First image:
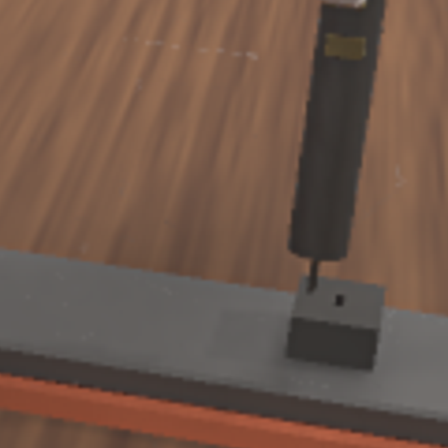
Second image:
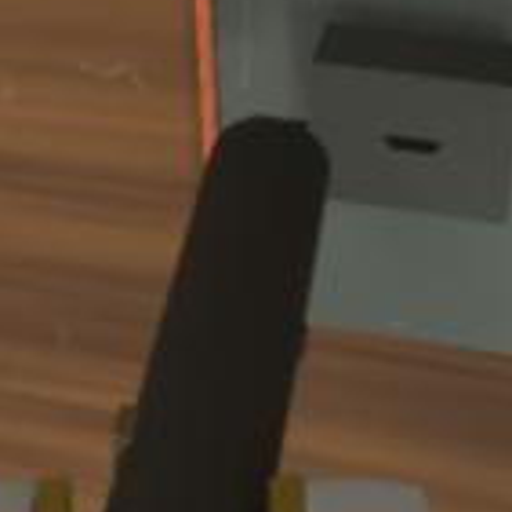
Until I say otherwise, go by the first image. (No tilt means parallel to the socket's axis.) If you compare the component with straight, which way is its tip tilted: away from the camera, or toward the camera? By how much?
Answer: Toward the camera, 5 degrees
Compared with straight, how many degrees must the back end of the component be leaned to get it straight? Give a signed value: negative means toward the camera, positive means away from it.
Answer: -5°
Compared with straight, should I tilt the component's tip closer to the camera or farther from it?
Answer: Farther from the camera.
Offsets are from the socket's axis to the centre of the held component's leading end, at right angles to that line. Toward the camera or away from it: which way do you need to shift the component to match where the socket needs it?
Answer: Away
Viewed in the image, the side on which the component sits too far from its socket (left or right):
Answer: Left
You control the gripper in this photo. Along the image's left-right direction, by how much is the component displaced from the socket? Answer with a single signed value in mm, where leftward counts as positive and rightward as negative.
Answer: +4.0 mm
